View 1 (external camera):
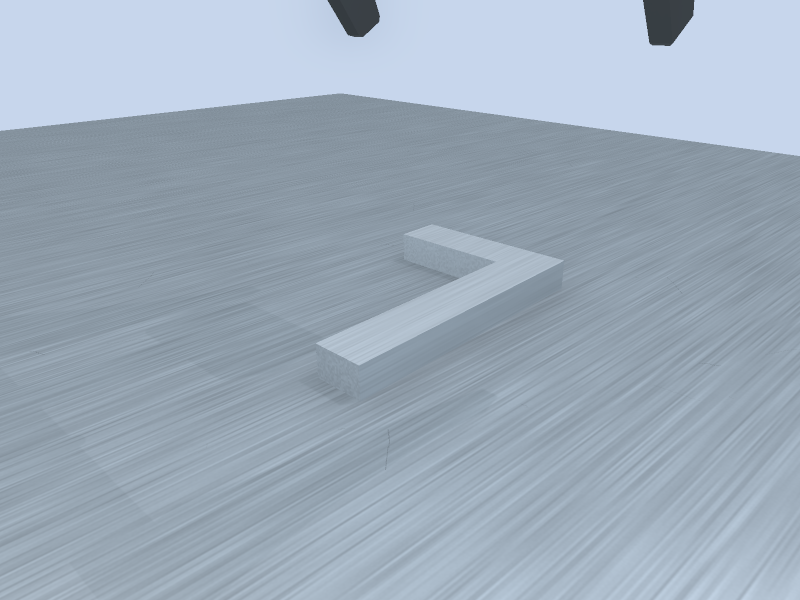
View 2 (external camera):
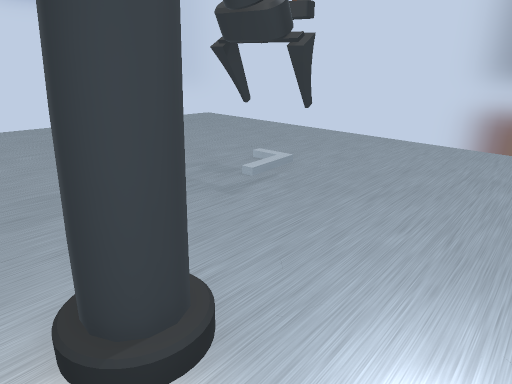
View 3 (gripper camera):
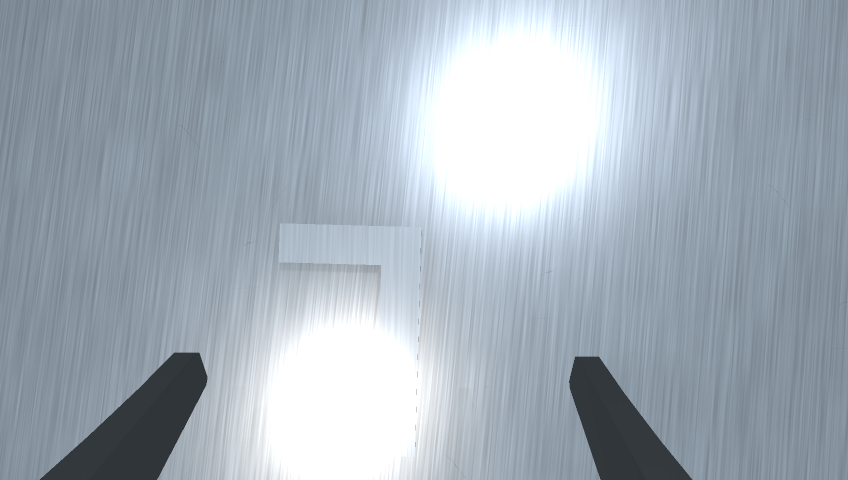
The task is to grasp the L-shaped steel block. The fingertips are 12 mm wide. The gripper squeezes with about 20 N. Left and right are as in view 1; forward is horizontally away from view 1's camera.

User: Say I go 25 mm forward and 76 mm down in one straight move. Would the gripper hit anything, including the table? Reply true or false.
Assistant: false
